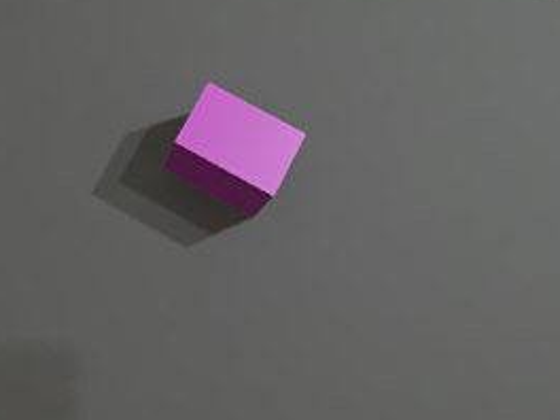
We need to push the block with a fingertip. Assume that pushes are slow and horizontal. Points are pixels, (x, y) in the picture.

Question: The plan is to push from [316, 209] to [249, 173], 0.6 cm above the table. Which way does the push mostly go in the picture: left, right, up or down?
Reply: left

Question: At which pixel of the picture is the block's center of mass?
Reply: [231, 151]

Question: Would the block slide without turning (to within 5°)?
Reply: Yes
